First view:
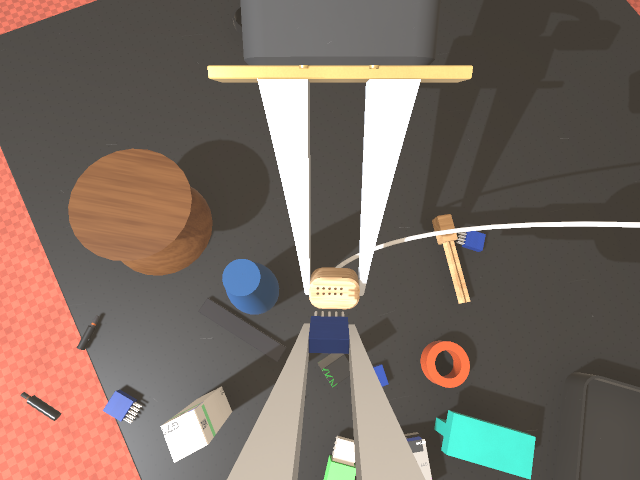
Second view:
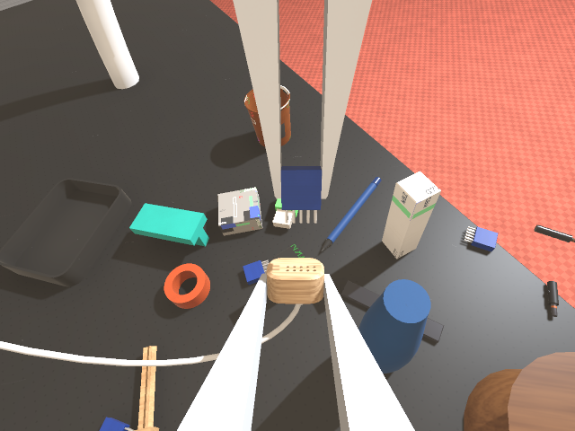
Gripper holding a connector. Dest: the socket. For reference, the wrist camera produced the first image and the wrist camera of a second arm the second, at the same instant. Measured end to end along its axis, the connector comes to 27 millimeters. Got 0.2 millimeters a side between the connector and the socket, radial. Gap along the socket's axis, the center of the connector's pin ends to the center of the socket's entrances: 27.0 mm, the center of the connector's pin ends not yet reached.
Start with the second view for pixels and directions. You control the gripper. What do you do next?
It's lined up and straight, so slide it straight in.

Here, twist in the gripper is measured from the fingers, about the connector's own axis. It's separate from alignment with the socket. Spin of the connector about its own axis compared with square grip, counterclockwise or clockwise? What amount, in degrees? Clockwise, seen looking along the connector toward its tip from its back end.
0°
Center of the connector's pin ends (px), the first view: [329, 315]
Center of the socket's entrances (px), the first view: [329, 291]
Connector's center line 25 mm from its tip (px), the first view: [328, 344]
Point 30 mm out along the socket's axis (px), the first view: [329, 318]
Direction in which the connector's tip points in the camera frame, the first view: [0.03, -0.33, 0.94]
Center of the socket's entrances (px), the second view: [300, 268]
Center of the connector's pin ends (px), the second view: [300, 221]
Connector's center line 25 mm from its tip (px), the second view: [301, 171]
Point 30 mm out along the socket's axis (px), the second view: [300, 215]
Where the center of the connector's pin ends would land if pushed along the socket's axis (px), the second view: [300, 268]
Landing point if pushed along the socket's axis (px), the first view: [329, 291]
